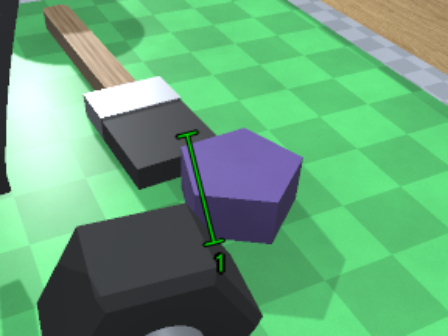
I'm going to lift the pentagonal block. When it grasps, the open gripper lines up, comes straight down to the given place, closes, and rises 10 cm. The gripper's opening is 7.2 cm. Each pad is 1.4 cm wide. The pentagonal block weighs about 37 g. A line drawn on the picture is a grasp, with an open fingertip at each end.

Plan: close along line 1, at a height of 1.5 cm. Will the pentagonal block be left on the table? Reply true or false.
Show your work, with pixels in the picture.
Open fingertips: (187, 134) and (214, 242)
Way in: clear.
The fingers overlap it by 0.8 cm from their tips.
Width at the pads: 4.0 cm
Once gripped, the pads press on it about 20° from head-on.
Weight: about 37 g
Center of mass: (238, 185), 1.8 cm horizontally from the middle of where it's gripped
The pads can hold that.
Answer: false
